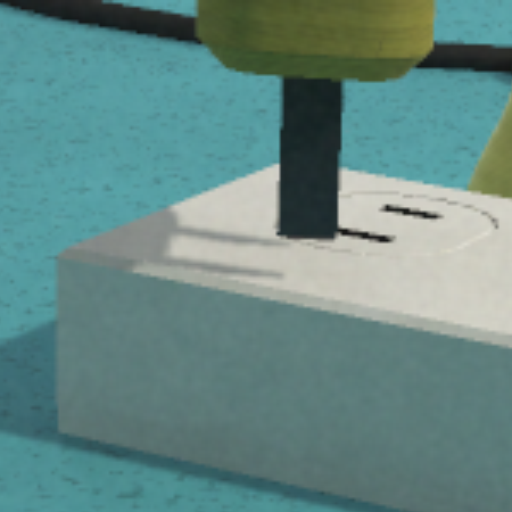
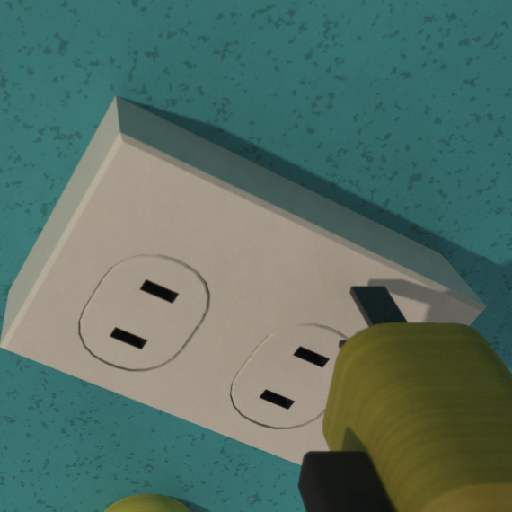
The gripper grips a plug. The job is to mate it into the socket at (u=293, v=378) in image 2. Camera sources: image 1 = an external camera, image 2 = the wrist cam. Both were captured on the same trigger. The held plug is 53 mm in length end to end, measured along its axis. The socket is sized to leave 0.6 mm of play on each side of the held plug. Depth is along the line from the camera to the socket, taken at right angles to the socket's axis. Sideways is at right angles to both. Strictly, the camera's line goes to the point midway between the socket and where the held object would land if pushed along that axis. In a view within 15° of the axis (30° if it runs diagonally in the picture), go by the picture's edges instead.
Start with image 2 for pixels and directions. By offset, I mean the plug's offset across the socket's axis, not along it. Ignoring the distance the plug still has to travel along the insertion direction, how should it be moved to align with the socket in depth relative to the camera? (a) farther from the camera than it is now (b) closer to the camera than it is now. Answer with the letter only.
a

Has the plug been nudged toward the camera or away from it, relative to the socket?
Toward it

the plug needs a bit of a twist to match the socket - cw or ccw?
cw

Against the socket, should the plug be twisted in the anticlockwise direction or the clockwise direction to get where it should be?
clockwise

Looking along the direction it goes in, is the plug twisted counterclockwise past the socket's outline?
Yes.

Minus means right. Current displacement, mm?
-17 mm

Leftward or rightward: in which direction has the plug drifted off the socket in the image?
Rightward
